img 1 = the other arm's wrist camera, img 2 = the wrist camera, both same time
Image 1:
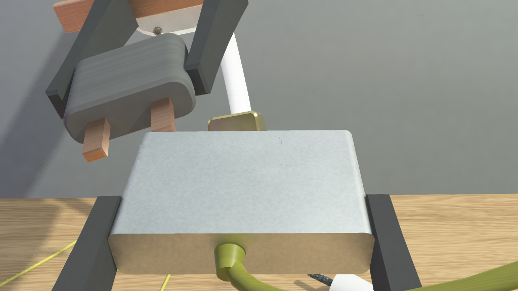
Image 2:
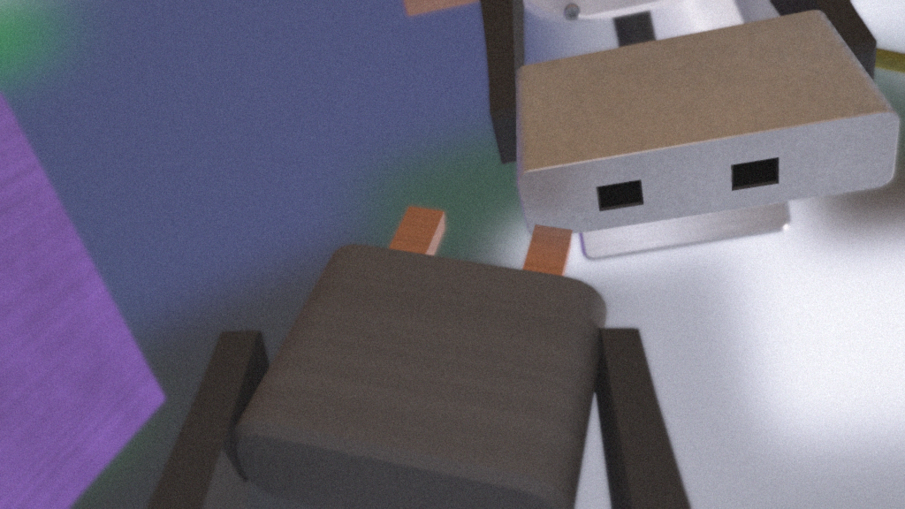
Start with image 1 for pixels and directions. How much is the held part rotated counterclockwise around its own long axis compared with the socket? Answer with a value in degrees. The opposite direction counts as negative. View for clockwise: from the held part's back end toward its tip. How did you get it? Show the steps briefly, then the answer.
Across its tip, its midline runs from (84, 159) to (173, 130)
Matched to the socket, that would run from (80, 151) to (176, 138)
So it's rolled about 13° clockwise
Final answer: -13
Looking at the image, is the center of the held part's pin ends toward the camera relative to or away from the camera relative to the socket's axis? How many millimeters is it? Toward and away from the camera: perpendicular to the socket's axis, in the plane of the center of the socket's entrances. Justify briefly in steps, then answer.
Tip at (129, 144), socket at (238, 149)
Gap along the axis ≈ 3.0 mm
Pushed straight in, it lands at (126, 151)
Its miss has a component of 26.4 px away from the camera
Scale that way ≈ 2.59 px/mm
Offset = 26.4 / 2.59 = 10.2 mm
Final answer: 10.2 mm away
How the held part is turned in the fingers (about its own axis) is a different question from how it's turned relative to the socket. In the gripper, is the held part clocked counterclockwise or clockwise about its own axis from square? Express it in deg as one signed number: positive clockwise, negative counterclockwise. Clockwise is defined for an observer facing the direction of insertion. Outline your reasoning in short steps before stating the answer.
Across its tip, its midline runs from (84, 159) to (173, 130)
Square in the fingers, that would run from (84, 158) to (174, 131)
So it's rolled about 1° clockwise
Final answer: 1
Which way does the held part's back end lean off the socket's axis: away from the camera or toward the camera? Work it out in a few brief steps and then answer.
Tip at (129, 144)
50 mm back along its center line: (132, 67)
If it were straight, that would be at (159, 64)
The difference has a component of 8.1 px away from the camera
At about 2.24 px/mm, that's 8.1 / 2.24 = 3.6 mm
Its back end leans asin(3.6 / 50) = 4° that way, so its tip points toward the camera
Final answer: away
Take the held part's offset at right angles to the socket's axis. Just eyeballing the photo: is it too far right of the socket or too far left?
It's too far left.
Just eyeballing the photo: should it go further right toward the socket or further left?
It should go further right.
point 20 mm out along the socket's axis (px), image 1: (241, 111)
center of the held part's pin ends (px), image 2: (489, 225)
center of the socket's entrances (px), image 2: (686, 185)
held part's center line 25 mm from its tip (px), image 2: (453, 327)
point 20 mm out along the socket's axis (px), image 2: (709, 261)
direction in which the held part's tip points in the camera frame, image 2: [0.25, -0.64, 0.73]
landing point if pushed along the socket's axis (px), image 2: (490, 214)
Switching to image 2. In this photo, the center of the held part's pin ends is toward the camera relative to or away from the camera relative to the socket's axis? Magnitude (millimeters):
0.7 mm away
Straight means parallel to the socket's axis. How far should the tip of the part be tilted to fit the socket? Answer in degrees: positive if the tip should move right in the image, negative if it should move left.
-12°
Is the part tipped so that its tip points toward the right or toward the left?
Its tip points toward the right.
